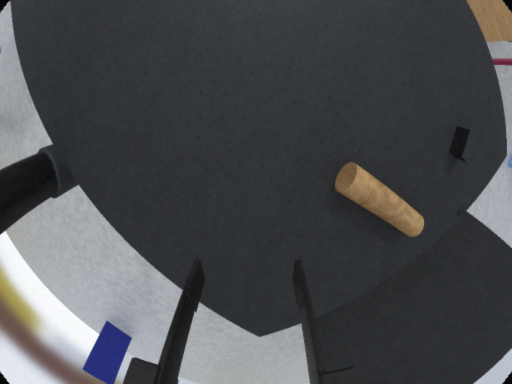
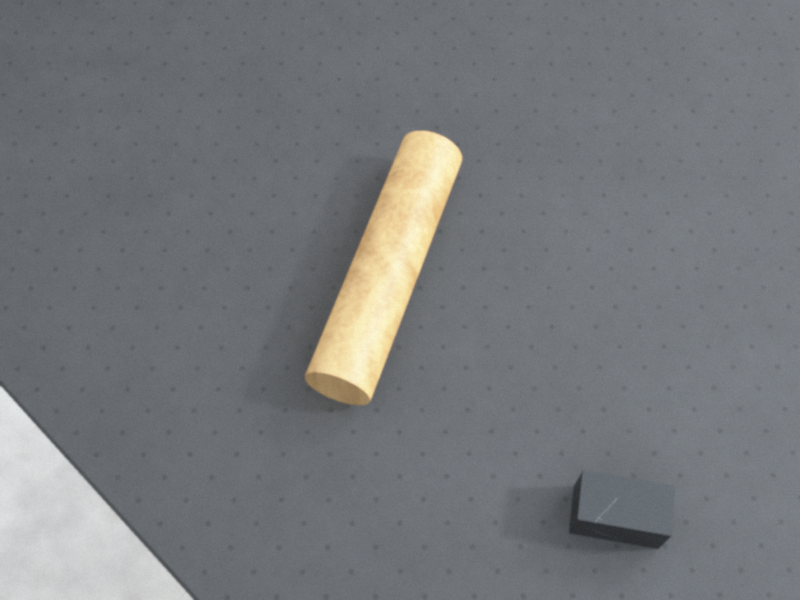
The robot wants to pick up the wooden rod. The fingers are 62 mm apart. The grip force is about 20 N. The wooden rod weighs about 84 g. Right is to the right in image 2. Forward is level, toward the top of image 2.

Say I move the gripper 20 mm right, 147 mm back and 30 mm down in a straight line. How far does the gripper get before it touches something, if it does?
All the way
